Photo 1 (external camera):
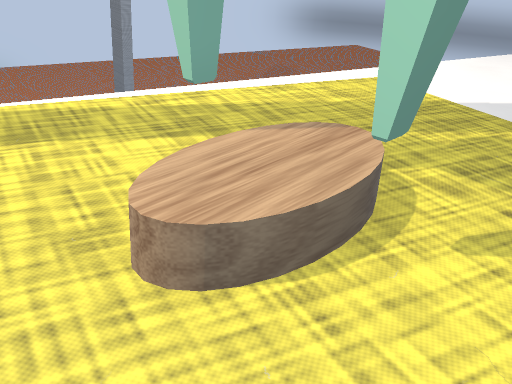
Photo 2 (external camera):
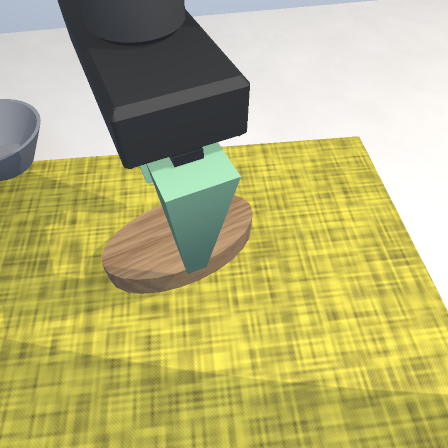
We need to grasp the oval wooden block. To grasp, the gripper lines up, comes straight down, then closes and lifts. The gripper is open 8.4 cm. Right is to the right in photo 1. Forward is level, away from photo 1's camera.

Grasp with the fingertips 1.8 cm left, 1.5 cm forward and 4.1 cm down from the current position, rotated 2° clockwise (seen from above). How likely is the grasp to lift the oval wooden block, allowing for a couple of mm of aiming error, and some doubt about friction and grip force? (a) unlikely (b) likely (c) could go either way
a
